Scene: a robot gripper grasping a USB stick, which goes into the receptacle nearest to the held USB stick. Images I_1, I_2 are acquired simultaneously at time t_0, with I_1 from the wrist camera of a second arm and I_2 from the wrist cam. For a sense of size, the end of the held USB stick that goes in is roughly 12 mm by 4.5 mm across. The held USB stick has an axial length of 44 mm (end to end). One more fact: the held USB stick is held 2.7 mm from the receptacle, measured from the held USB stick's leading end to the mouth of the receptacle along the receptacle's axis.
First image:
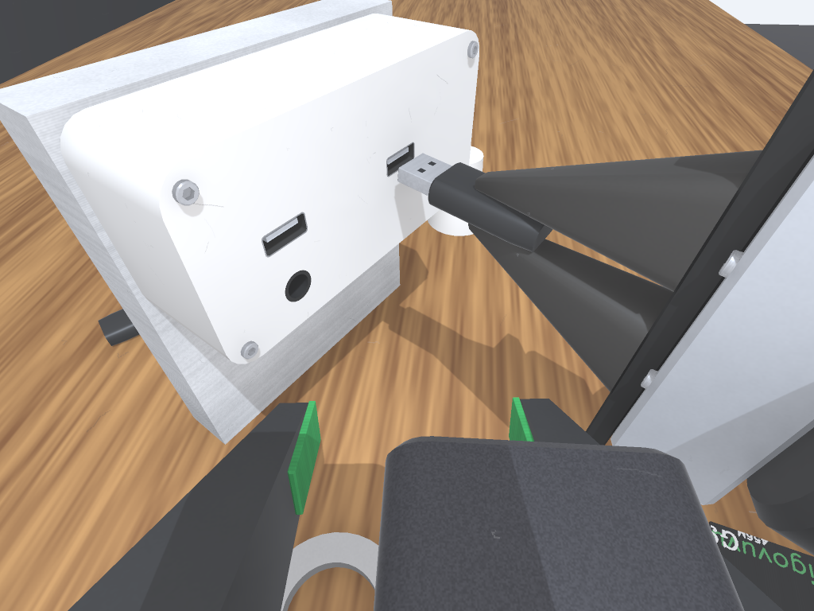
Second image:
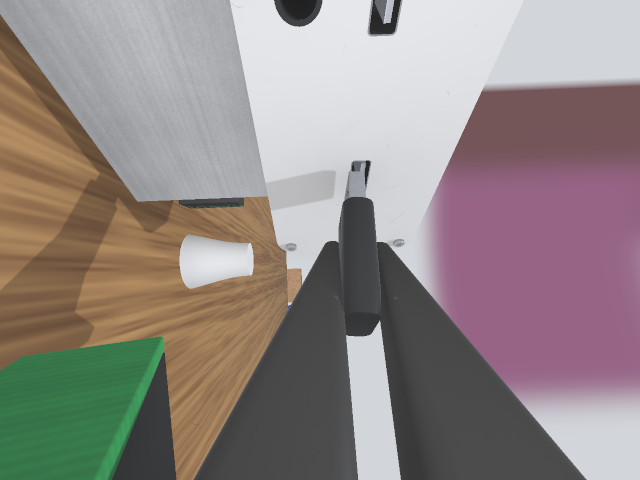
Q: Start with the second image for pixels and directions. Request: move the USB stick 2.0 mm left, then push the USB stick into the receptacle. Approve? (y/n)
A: No. That move goes the wrong way. Tilt the USB stick's rear end 5° right, pivoting on its tip. Turn it 2° counterclockwise, as seen from its rear end. Move the USB stick 2.0 mm right. Then slide it straight in.
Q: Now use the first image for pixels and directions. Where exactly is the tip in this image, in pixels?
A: [409, 166]
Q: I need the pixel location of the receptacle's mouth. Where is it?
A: [400, 159]
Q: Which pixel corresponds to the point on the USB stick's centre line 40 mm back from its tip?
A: [534, 223]
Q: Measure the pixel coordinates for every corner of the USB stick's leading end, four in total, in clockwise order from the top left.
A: [398, 167], [422, 152], [420, 166], [396, 181]
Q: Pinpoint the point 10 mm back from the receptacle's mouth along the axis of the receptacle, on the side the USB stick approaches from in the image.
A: [429, 169]
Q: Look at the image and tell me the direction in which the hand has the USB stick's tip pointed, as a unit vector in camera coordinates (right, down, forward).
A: [-0.80, -0.48, 0.36]
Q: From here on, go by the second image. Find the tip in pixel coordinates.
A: [353, 186]
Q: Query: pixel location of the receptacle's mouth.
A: [359, 177]
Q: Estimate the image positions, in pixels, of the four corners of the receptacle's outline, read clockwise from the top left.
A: [352, 161], [370, 160], [364, 192], [348, 192]
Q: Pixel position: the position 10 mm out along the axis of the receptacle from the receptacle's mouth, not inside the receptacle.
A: [363, 201]
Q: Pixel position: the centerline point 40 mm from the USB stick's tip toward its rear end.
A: [358, 309]
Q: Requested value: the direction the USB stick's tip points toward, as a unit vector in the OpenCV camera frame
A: [0.06, -0.83, 0.56]
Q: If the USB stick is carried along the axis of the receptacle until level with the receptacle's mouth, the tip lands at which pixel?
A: [352, 179]
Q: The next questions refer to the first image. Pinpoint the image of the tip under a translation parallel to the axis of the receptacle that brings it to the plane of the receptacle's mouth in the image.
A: [402, 164]
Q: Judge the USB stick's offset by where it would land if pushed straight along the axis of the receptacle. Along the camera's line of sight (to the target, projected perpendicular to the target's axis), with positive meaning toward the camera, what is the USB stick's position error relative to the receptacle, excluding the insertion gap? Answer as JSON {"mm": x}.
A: {"mm": -1.7}
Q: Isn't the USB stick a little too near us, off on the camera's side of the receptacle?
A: No
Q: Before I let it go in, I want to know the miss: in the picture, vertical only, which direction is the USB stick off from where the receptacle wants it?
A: Down
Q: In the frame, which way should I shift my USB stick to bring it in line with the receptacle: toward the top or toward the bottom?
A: top
